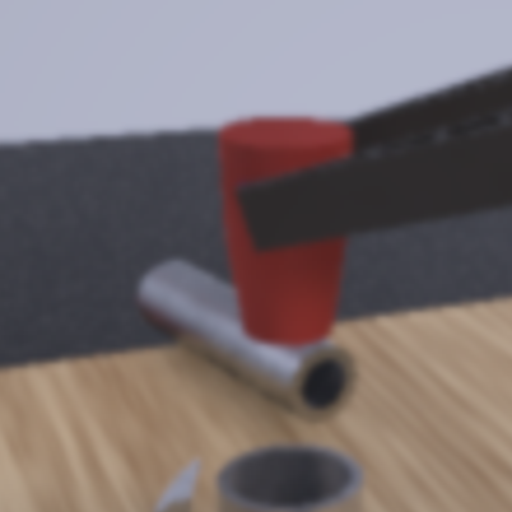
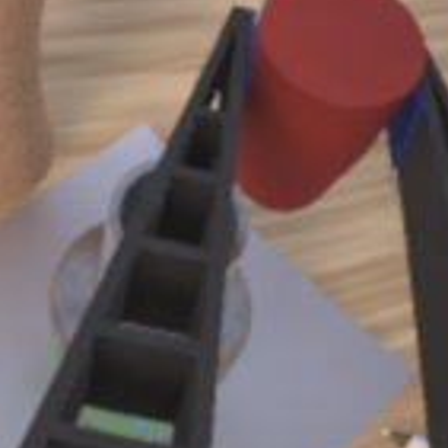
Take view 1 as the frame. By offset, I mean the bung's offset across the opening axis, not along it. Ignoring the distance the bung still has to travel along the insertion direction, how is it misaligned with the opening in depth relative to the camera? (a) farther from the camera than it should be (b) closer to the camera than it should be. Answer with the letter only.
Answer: a

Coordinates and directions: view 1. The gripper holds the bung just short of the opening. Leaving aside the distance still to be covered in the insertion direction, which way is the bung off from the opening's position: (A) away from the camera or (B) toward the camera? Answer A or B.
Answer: A

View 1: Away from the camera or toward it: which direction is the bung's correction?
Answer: Toward the camera.
